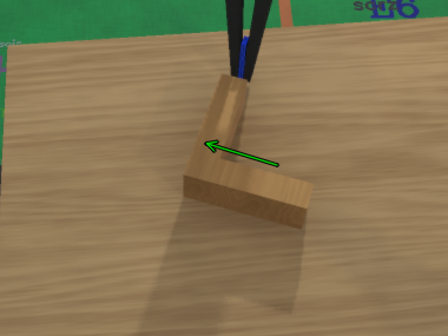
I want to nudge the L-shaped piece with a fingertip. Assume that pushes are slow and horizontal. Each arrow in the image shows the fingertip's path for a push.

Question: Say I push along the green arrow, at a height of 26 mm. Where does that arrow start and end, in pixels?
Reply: From [277, 165] to [206, 143]

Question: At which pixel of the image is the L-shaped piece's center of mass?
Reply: [234, 160]

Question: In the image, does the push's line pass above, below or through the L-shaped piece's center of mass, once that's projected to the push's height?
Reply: Through it

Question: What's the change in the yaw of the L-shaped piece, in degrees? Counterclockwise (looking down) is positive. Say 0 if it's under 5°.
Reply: 0
